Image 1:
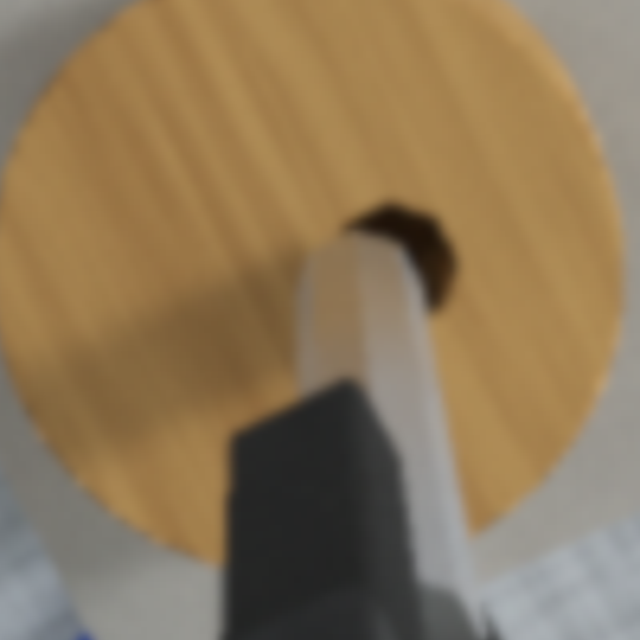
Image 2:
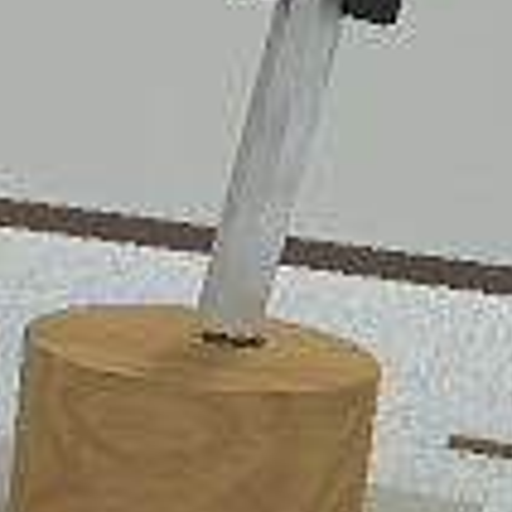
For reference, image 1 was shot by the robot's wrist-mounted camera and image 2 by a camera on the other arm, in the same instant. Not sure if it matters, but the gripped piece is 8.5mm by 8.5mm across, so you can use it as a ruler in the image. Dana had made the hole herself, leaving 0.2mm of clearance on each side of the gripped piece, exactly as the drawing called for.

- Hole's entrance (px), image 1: (393, 267)
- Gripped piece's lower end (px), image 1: (357, 289)
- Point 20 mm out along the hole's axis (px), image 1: (384, 330)
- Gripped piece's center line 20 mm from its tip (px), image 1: (369, 391)
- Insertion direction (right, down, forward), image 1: [0.03, -0.15, 0.99]
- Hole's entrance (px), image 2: (230, 338)
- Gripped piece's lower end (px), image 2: (226, 326)
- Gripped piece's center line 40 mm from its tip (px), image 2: (304, 35)
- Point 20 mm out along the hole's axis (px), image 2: (247, 193)
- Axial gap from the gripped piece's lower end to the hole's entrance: 2 mm
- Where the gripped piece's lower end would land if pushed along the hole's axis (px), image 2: (224, 341)
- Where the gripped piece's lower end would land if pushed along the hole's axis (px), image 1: (359, 282)

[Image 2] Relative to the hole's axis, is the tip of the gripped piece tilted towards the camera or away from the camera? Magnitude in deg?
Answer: Away, 1°

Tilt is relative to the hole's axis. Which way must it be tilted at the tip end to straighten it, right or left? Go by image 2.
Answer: right

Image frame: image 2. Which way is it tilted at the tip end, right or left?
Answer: left

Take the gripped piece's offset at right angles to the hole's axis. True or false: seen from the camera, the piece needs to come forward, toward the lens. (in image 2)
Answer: False

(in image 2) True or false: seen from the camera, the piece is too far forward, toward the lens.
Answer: True

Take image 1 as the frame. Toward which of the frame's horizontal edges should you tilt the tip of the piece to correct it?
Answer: Toward the bottom edge

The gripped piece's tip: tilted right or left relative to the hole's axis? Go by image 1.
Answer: Left
